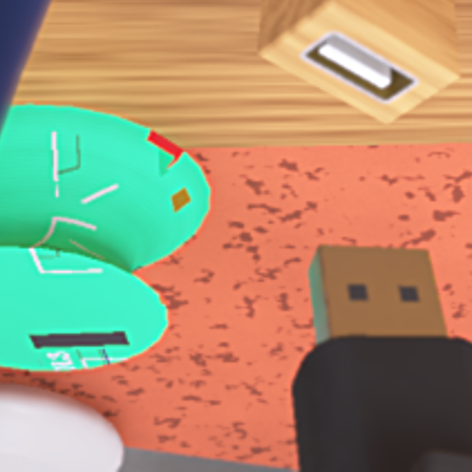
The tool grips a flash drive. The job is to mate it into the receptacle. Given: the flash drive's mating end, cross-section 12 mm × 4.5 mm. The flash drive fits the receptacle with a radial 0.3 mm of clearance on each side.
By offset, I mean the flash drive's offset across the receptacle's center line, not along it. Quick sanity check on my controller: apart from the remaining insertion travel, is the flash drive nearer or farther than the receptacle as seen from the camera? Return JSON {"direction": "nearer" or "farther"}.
{"direction": "farther"}
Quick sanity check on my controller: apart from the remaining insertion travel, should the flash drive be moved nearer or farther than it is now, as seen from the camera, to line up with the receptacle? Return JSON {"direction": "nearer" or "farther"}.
{"direction": "nearer"}
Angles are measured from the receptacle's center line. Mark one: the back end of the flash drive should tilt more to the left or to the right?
left
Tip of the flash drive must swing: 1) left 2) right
2
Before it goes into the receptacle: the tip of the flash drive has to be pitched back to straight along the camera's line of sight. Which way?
Toward the lens
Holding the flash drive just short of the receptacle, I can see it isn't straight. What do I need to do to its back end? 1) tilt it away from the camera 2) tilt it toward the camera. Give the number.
1
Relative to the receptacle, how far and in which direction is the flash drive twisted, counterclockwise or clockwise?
It's twisted 25° counterclockwise.
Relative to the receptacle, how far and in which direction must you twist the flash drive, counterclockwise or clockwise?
Twist it 25° clockwise.
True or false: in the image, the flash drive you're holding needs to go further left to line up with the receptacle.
True
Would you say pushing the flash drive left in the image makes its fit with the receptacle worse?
No
